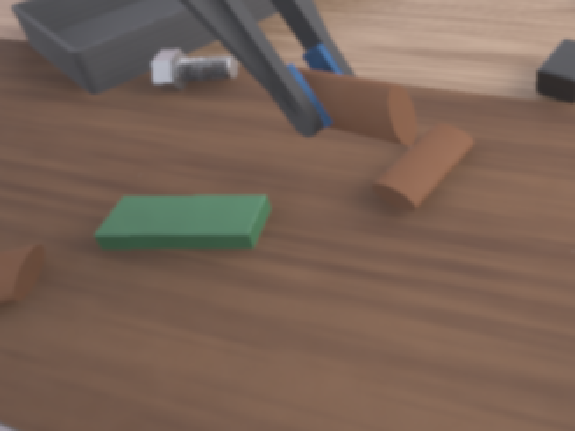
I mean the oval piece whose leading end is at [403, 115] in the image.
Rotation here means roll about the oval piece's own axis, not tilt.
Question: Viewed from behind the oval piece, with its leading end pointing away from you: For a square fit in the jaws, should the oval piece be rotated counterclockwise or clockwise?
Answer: counterclockwise
